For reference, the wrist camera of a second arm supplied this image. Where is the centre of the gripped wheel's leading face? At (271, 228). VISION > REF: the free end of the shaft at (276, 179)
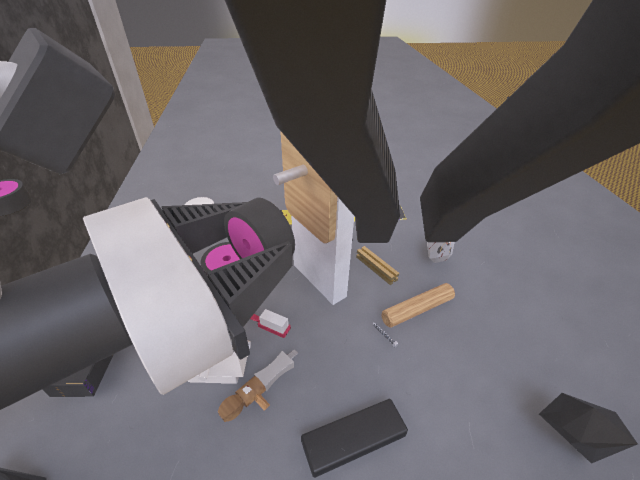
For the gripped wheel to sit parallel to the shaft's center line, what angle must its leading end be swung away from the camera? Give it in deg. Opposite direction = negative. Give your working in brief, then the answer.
If it were straight, the gripped wheel would be seen about 69° from end-on
It's seen about 60° from end-on
Its tail end leans 69 - 60 = 9° closer to the camera, so its leading end points farther from the camera
So: -9
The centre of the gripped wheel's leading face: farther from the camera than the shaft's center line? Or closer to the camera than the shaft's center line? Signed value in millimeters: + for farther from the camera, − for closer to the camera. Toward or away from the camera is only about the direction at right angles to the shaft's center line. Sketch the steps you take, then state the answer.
Leading end at (271, 228), shaft at (276, 179)
Gap along the axis ≈ 13.2 mm
Pushed straight on, it lands at (288, 221)
Its miss has a component of 3.8 px farther from the camera
Scale that way ≈ 0.62 px/mm
Offset = 3.8 / 0.62 = 6.1 mm
So: +6.1
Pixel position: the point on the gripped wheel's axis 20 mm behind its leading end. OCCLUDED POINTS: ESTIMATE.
(248, 242)
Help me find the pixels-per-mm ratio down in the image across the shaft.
1.5
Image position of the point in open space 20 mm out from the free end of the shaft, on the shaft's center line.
(248, 189)
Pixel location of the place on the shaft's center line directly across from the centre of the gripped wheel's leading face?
(258, 186)
